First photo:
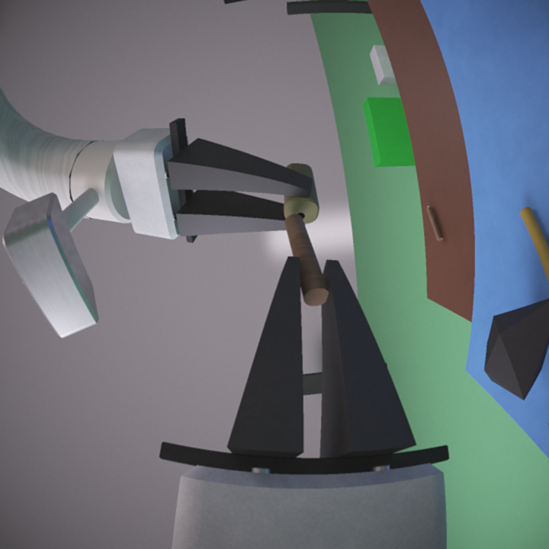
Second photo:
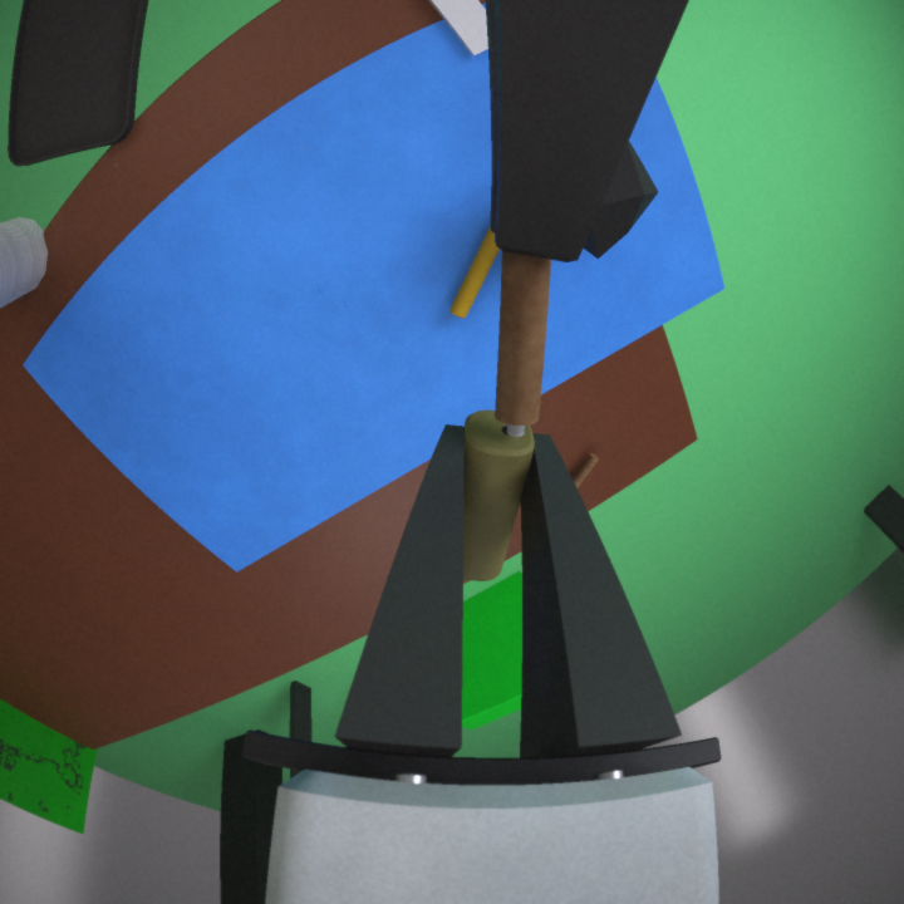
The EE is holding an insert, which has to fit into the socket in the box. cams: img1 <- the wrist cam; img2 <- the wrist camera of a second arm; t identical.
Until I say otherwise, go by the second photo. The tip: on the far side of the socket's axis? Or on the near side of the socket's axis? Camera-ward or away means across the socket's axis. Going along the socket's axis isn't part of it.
Near side
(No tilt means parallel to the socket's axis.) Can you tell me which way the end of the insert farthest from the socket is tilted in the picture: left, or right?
Left
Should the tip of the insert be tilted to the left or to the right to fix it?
The tip should be tilted to the left.
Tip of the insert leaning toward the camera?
Yes
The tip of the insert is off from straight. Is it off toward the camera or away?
toward
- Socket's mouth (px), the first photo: [300, 216]
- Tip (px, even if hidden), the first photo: [292, 218]
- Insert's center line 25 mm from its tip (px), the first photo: [299, 241]
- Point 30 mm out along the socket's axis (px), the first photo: [303, 247]
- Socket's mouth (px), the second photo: [511, 430]
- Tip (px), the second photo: [515, 433]
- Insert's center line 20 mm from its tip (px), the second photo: [520, 359]
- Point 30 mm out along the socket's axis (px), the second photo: [531, 328]
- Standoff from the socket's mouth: 2.6 mm
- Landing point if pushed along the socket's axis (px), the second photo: [513, 441]
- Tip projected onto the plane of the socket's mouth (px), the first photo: [292, 215]
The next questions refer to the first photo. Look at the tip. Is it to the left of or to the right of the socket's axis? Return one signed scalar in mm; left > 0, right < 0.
5.0
